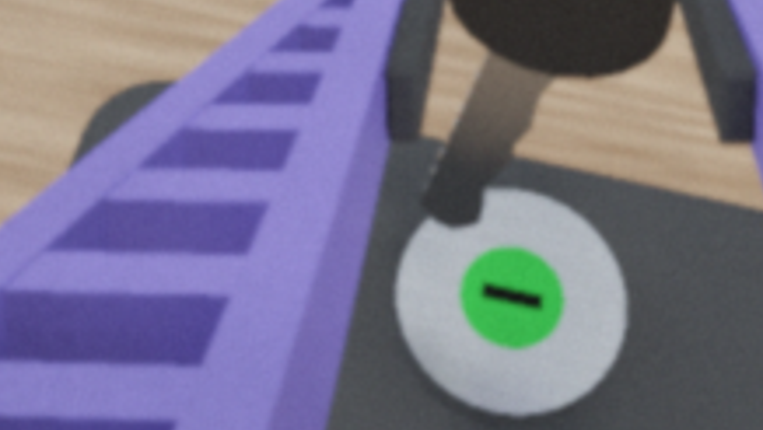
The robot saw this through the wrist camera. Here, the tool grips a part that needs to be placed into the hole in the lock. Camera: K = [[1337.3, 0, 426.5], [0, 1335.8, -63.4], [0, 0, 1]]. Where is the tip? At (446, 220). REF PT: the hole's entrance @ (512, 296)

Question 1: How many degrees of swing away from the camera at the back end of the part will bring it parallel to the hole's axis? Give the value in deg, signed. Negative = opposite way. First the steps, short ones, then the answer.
If it were straight, the part would be seen about 24° from end-on
It's seen about 32° from end-on
Its back end leans 32 - 24 = 8° further from the camera, so its tip points nearer to the camera
=> -8
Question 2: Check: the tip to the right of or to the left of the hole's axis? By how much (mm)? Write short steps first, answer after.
Tip at (446, 220), hole at (512, 296)
Gap along the axis ≈ 21.1 mm
Pushed straight in, it lands at (429, 286)
Its miss has a component of 81.3 px to the left
Scale that way ≈ 7.86 px/mm
Offset = 81.3 / 7.86 = 10.3 mm
=> 10.3 mm left
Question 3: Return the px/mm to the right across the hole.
7.9
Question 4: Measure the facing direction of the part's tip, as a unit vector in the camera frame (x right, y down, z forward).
[-0.23, 0.64, 0.73]
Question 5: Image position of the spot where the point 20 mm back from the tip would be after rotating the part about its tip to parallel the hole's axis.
(467, 141)
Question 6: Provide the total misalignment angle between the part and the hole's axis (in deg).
10
